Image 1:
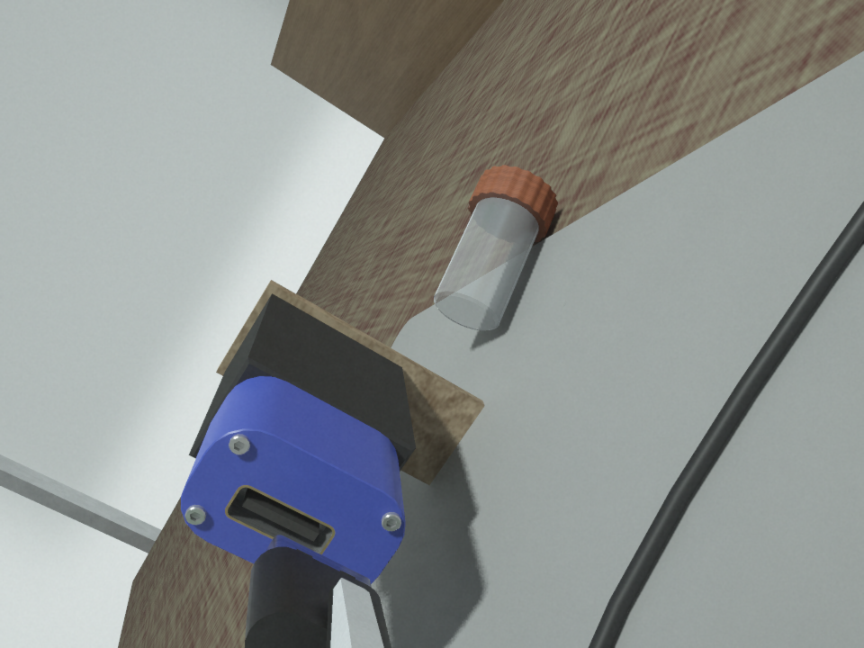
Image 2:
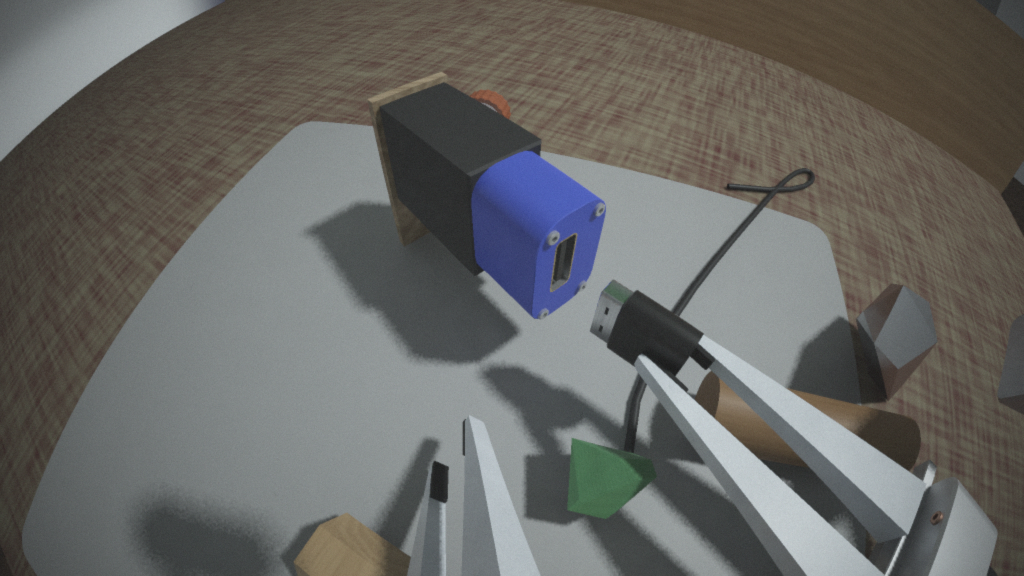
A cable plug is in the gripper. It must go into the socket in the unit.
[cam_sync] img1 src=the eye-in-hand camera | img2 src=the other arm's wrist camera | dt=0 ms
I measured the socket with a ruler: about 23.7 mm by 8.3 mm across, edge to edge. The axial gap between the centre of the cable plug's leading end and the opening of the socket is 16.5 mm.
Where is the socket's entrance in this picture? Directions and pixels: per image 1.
(280, 522)
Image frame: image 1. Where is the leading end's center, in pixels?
(315, 571)
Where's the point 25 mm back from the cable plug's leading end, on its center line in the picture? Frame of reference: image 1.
(320, 637)
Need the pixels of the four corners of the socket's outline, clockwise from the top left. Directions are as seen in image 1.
(243, 484), (335, 530), (316, 557), (224, 513)
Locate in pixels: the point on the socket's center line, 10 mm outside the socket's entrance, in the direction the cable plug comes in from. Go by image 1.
(276, 547)
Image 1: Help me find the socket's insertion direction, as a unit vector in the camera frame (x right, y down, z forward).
[-0.10, -0.30, 0.95]
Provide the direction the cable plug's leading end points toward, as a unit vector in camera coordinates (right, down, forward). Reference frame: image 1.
[-0.18, -0.16, 0.97]
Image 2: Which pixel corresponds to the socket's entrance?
(563, 264)
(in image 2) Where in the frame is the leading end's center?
(600, 306)
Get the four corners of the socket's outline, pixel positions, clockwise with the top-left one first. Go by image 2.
(557, 245), (576, 232), (567, 280), (550, 292)
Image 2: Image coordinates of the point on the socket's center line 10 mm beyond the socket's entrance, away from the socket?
(584, 282)
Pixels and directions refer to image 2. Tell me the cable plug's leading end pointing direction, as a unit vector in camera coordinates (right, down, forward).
[-0.76, -0.53, 0.39]
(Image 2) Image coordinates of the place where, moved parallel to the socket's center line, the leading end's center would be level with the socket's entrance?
(566, 276)
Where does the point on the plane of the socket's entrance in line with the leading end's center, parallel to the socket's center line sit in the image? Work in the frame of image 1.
(319, 528)
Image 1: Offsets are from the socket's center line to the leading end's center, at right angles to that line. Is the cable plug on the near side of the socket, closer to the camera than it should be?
No
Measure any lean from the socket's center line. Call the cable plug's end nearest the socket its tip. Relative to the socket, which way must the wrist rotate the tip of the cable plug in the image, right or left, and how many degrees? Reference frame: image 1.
Right, 4 degrees
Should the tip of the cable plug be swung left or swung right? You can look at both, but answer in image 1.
It should be swung right.
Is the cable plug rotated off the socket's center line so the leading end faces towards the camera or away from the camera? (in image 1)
away
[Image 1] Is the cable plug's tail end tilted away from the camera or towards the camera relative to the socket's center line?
towards
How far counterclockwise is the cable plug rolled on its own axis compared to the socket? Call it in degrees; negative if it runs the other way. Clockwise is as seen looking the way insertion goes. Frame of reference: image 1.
0
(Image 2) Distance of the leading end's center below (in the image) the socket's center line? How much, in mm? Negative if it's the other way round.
2.4
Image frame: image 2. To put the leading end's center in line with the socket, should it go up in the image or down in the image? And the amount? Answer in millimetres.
up, 2.4 mm
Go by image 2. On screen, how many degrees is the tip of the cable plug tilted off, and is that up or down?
8°, down
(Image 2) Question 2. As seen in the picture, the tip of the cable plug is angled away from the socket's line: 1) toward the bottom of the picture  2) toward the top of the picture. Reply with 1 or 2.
1
